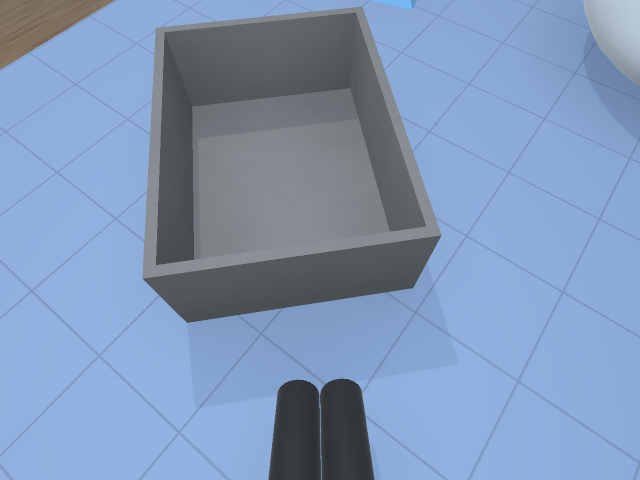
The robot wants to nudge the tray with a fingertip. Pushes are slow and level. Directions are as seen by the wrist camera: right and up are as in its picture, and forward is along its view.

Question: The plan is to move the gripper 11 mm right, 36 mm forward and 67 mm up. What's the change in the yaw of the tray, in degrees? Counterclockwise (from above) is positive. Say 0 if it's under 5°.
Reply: 13

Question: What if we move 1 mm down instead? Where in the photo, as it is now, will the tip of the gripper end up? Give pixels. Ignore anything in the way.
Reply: (319, 405)

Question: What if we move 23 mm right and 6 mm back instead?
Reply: (390, 409)

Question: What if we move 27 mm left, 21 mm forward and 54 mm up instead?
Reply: (250, 240)
